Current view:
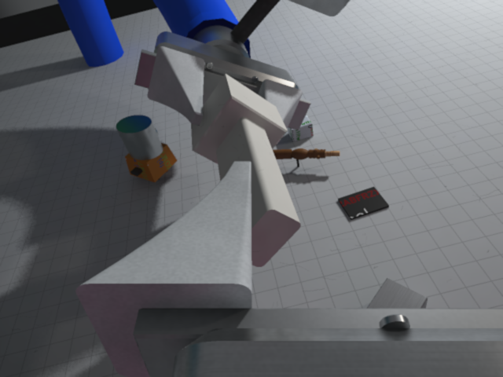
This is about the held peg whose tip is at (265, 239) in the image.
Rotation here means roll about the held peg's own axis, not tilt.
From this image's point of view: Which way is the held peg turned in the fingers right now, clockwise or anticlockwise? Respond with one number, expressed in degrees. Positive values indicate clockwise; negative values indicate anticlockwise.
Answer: 16.1

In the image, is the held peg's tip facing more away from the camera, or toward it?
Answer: Toward
